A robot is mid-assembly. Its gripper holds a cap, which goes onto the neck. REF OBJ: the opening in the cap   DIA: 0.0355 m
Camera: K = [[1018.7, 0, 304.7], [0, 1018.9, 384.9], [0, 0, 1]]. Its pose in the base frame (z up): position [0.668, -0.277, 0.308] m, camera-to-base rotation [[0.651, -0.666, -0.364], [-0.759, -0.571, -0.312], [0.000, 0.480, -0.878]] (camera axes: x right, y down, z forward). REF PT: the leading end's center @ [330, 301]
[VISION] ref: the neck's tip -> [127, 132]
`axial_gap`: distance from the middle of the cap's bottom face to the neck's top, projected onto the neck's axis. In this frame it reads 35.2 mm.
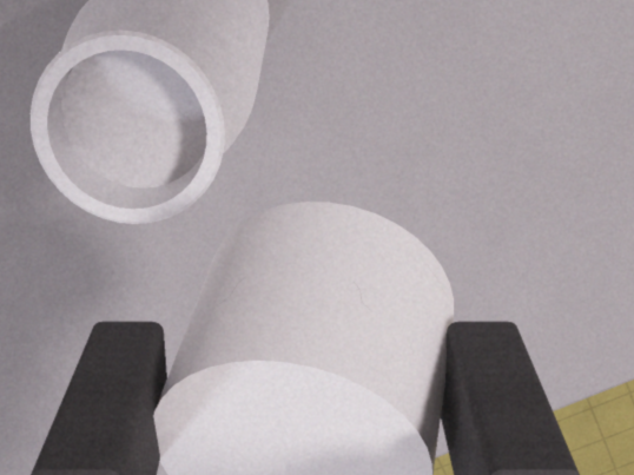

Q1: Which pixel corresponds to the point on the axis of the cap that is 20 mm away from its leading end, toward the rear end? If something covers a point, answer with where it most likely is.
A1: [306, 395]
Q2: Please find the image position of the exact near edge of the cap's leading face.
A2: [357, 206]
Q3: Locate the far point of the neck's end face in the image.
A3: [113, 218]
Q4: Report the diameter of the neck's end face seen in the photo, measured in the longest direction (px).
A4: 194
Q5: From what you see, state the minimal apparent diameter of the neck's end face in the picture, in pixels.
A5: 178
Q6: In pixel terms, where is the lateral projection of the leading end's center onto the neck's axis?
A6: [90, 195]
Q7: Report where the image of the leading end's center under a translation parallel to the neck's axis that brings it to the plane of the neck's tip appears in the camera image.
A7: [326, 223]
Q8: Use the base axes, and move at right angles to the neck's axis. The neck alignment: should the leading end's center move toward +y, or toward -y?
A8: +y
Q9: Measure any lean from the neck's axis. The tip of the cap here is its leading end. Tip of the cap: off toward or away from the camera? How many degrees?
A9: Toward, 21°
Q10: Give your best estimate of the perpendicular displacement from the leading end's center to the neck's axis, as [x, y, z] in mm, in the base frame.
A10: [-10.2, 37.9, 0.0]
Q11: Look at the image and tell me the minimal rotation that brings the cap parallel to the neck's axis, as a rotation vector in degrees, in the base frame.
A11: [-4, 21, 0]
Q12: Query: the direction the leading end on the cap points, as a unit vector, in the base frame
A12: [0.36, 0.07, -0.93]
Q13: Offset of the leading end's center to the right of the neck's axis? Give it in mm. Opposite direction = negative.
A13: +38
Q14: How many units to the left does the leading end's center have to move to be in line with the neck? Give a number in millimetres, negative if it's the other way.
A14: +38
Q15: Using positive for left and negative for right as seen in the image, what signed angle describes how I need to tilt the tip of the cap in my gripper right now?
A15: 6°
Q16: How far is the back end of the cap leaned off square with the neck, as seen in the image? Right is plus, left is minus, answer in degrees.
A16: -6°
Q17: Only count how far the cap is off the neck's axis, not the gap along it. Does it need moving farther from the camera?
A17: No.
